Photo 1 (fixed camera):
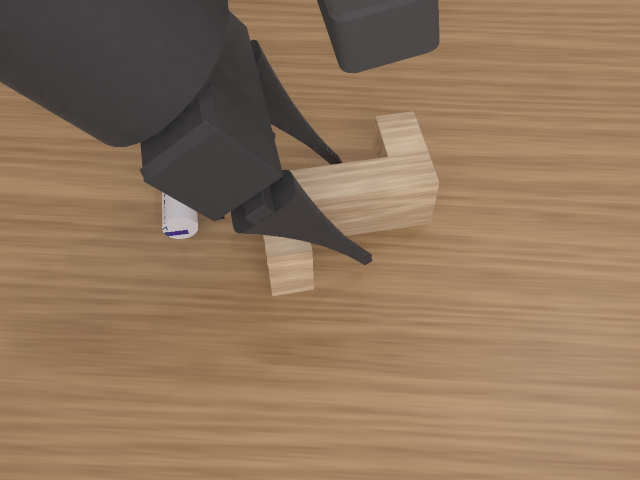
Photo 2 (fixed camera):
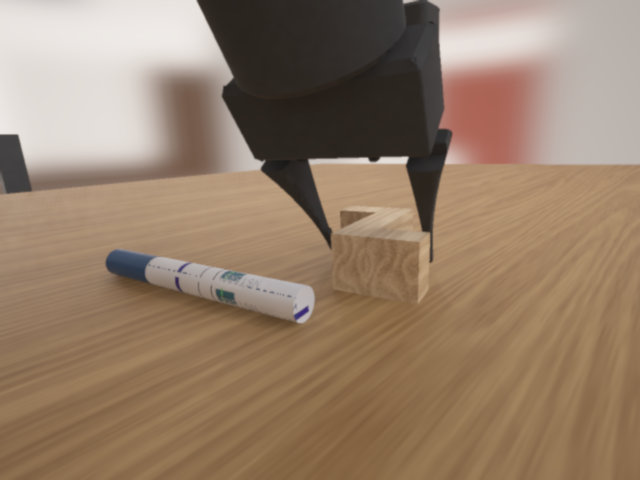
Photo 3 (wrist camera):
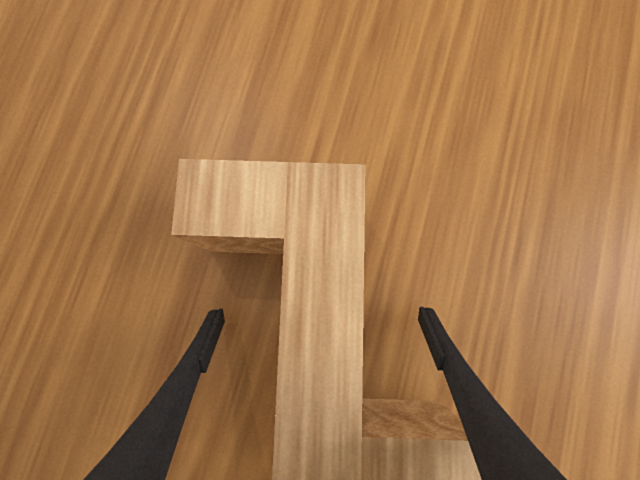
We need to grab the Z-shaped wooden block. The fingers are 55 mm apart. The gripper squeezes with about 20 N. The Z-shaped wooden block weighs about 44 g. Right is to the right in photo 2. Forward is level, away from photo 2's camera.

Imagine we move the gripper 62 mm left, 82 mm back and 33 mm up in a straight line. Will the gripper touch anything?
Yes.
